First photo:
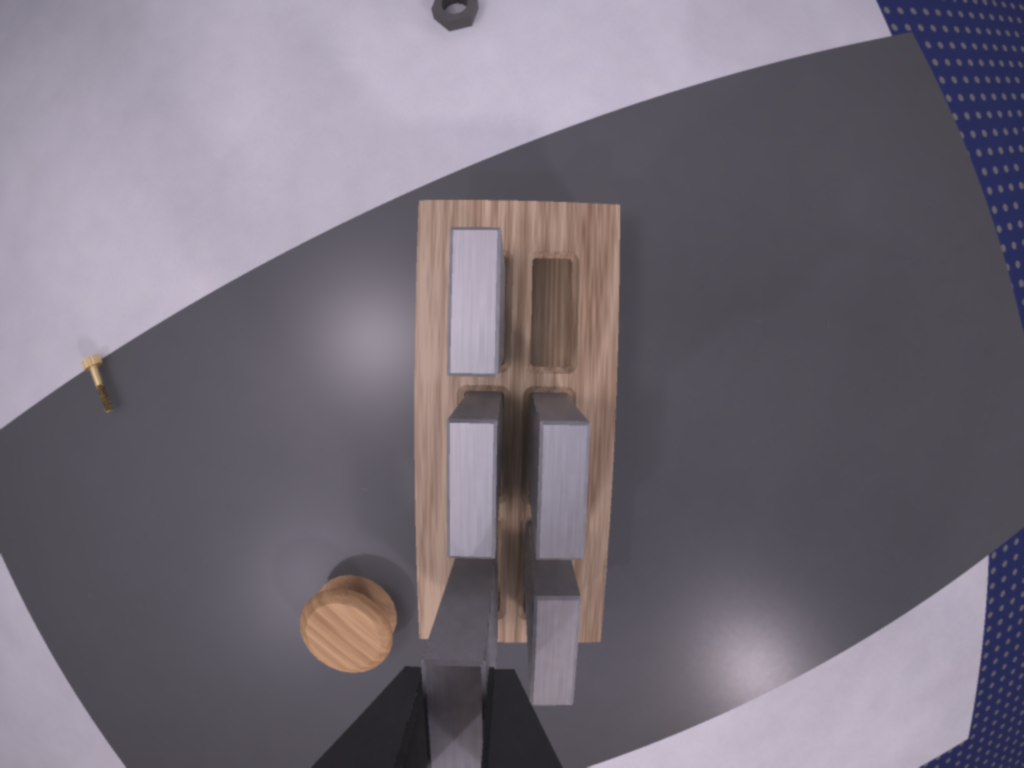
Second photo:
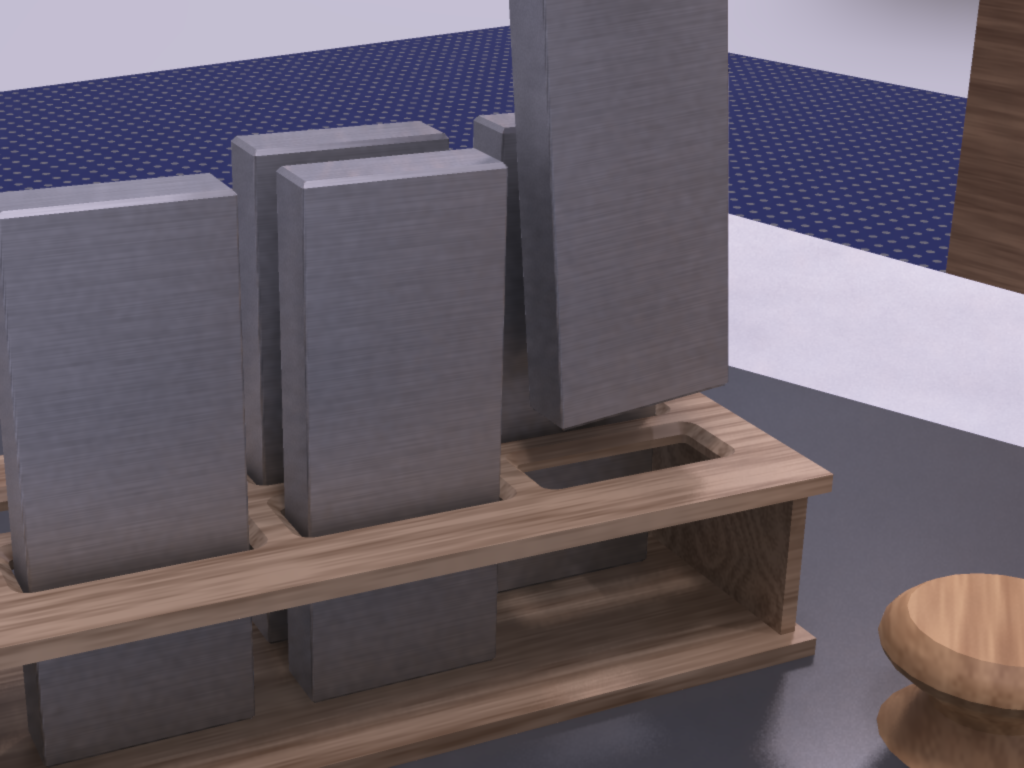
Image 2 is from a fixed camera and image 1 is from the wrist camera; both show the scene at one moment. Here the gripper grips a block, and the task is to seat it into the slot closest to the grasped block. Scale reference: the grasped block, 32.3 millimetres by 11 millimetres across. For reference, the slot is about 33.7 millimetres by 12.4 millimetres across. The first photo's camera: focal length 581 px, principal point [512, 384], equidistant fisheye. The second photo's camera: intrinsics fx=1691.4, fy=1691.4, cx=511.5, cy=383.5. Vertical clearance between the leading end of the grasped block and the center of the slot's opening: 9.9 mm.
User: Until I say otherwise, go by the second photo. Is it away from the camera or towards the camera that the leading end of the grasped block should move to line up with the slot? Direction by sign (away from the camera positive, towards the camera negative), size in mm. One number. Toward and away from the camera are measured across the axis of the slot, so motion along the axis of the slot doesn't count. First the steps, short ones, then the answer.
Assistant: The second photo: tip at [630, 397], slot at [621, 453]
The first photo: tip at [480, 585], slot at [481, 569]
Let g be the gap along the axis, d the offset away from the second photo's camera, and s the offset to the right in the second photo
s ≈ 1.0 mm
In the second photo it looks 9.4 mm out along the axis: 0.92 g + 0.4 d = 9.4
In the first photo it looks 0.1 mm across the axis (right is positive): 0.9 d - 0.44 s = 0.1
Solving: g = 10.0 mm, d = 0.6 mm
Answer: -0.6
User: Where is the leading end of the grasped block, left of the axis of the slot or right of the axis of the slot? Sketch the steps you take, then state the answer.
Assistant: Tip at [630, 397], slot at [621, 453]
Gap along the axis ≈ 9.9 mm
Pushed straight in, it lands at [627, 452]
Its miss has a component of 6.0 px right
Scale that way ≈ 5.97 px/mm
Offset = 6.0 / 5.97 = 1.0 mm
Answer: right
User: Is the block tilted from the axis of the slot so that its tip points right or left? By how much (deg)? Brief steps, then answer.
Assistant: Tip at [630, 397]
50 mm back along its center line: [622, 101]
If it were straight, that would be at [646, 98]
The difference has a component of 23.9 px left
At about 6.48 px/mm, that's 23.9 / 6.48 = 3.7 mm
Its rear end leans asin(3.7 / 50) = 4° that way, so its tip points right
Answer: 4 deg right
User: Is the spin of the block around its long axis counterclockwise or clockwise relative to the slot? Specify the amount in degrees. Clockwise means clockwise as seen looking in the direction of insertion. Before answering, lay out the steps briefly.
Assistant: Across its tip, its midline runs from [548, 420] to [707, 376]
Matched to the slot, that would run from [547, 419] to [709, 376]
So it's rolled about 1° counterclockwise
Answer: 1 deg counterclockwise
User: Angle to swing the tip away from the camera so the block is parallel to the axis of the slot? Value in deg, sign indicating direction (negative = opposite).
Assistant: -3
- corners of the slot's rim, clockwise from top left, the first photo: [462, 520], [501, 521], [500, 614], [463, 613]
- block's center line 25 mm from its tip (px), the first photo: [475, 615]
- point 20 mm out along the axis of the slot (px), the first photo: [478, 595]
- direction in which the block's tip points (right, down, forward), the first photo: [0.00, 0.00, 1.00]
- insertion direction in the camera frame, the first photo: [0.00, -0.09, 1.00]
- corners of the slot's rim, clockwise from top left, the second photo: [514, 456], [685, 425], [725, 451], [550, 485]
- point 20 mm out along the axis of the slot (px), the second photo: [627, 341]
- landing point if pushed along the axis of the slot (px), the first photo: [481, 572]
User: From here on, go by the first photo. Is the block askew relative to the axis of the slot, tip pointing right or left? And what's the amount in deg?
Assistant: 1 deg right
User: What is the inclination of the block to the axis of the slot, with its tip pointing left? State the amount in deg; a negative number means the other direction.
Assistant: -1
